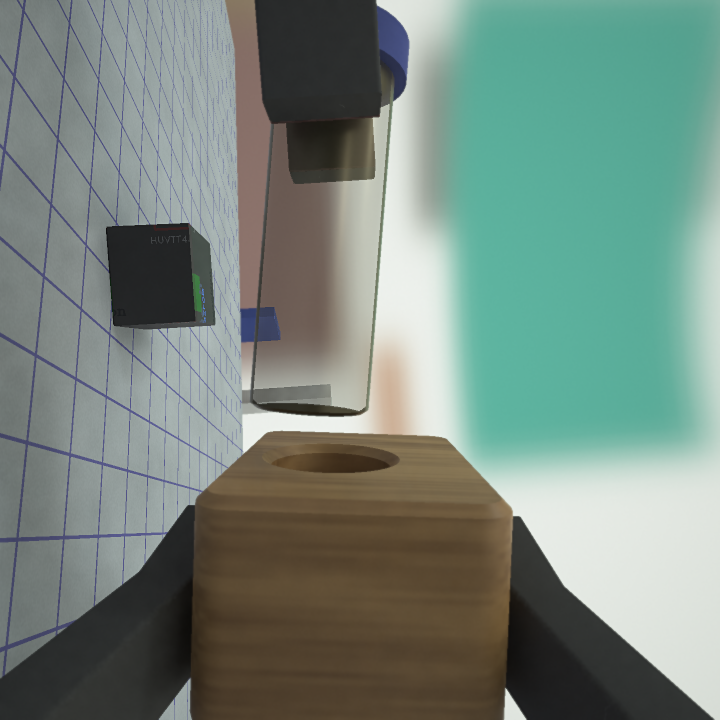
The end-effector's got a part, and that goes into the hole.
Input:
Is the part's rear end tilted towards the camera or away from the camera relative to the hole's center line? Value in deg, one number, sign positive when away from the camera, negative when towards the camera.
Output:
1
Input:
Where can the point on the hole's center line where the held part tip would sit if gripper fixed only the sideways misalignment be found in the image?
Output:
x=333, y=408
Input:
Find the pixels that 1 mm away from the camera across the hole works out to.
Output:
0.9
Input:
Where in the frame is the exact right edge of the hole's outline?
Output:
x=390, y=457
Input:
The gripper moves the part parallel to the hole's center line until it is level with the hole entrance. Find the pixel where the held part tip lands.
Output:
x=307, y=458
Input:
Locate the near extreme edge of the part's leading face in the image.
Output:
x=307, y=415
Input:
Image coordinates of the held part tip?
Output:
x=309, y=409
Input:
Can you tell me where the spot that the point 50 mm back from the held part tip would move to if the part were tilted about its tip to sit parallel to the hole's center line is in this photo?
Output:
x=316, y=185
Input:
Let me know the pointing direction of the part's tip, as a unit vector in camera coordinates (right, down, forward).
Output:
[-0.08, 1.00, 0.01]
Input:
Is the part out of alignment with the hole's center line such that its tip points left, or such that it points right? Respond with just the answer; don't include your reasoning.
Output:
left
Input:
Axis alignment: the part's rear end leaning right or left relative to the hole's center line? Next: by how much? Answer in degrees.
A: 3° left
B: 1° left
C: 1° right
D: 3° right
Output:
D
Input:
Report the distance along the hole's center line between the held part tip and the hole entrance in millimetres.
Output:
11.1 mm
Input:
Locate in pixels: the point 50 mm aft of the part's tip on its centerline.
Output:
x=326, y=187
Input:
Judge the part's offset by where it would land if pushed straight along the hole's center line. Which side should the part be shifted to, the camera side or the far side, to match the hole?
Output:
The far side, 2.2 mm.
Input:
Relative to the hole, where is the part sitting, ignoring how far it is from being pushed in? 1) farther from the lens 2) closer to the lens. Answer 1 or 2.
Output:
2
